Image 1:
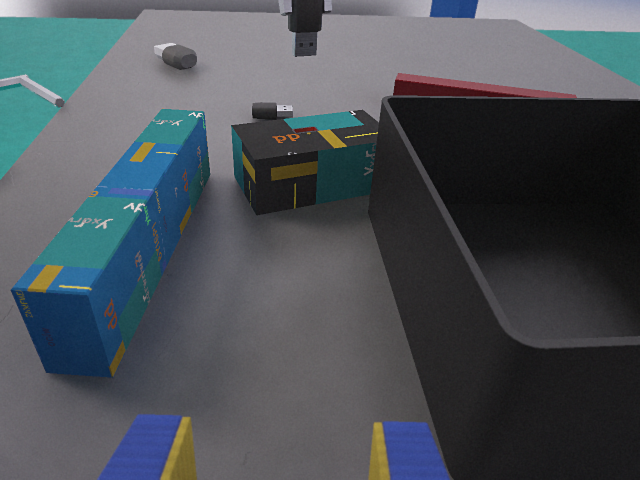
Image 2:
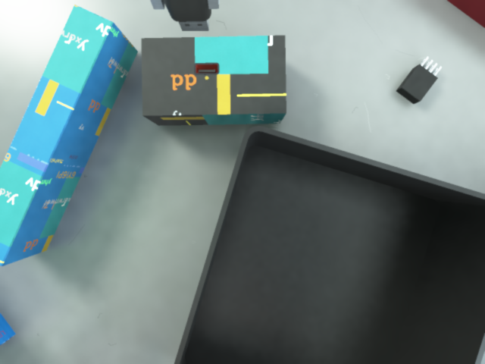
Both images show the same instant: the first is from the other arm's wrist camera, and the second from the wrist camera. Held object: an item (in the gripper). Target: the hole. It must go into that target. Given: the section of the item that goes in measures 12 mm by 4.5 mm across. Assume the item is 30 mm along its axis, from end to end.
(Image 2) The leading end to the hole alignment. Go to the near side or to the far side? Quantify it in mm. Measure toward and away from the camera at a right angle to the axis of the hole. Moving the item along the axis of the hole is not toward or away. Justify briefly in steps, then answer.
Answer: Image 2: leading end at (195, 26), hole at (206, 68)
Image 1: leading end at (304, 55), hole at (305, 129)
Let g be the gap along the axis, d the offset away from image 2's camera, and s the offset to the right in image 2
s ≈ 1.6 mm
In image 2 it looks 18.1 mm out along the axis: 0.35 g + 0.93 d - 0.01 s = 18.1
In image 1 it looks 37.5 mm out along the axis: 0.92 g + 0.3 d + 0.26 s = 37.5
Solving: g = 38.7 mm, d = 4.9 mm
So: near side, 4.9 mm

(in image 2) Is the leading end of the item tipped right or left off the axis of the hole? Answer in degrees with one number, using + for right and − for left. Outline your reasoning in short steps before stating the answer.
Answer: Leading end at (195, 26)
10 mm back along its center line: (191, 14)
If it were straight, that would be at (191, 14)
The difference has a component of 0.0 px left
At about 2.44 px/mm, that's 0.0 / 2.44 = 0.0 mm
Its top leans asin(0.0 / 10) = 0° that way
So: 0
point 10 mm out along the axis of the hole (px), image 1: (305, 112)
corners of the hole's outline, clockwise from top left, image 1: (293, 129), (314, 126), (317, 130), (296, 133)
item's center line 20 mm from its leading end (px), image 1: (305, 13)
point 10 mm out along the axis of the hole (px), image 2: (204, 62)
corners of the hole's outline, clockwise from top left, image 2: (195, 64), (217, 64), (217, 73), (195, 73)
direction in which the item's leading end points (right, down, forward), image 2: [0.01, -0.01, 1.00]
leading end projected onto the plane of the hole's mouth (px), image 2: (206, 60)
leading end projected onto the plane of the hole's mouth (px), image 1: (302, 126)
